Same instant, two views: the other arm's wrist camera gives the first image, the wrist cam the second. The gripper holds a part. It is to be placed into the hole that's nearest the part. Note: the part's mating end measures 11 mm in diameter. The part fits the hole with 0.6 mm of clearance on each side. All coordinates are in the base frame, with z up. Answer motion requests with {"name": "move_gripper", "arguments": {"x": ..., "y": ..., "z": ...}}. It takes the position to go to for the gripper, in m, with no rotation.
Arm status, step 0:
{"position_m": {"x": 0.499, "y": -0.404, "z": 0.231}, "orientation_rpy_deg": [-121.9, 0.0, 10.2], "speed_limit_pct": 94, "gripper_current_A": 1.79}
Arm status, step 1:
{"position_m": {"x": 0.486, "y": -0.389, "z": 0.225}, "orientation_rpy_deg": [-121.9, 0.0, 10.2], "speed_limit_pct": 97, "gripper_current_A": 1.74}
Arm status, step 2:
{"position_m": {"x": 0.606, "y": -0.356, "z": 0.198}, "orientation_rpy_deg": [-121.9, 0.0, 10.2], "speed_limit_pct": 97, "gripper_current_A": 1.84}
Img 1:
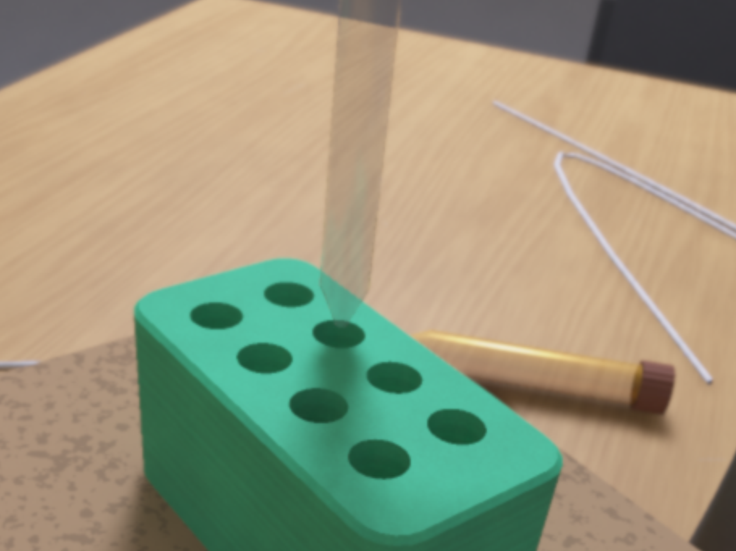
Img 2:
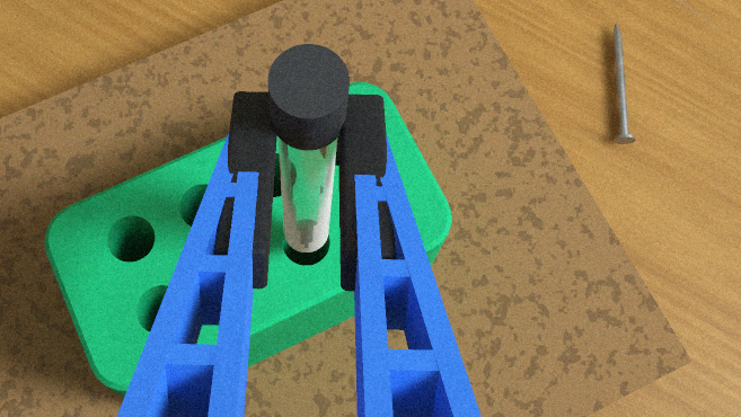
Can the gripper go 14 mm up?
{"name": "move_gripper", "arguments": {"x": 0.606, "y": -0.356, "z": 0.212}}
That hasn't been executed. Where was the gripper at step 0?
{"x": 0.499, "y": -0.404, "z": 0.231}
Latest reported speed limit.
97%
